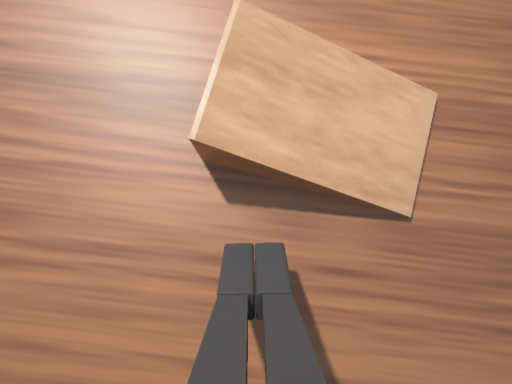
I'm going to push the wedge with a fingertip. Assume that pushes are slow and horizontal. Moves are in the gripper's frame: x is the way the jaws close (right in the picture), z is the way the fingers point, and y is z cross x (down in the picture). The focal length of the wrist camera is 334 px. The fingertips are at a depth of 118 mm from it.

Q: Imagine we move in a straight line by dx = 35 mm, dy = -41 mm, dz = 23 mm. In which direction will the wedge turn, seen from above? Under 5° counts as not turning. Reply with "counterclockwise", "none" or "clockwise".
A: counterclockwise
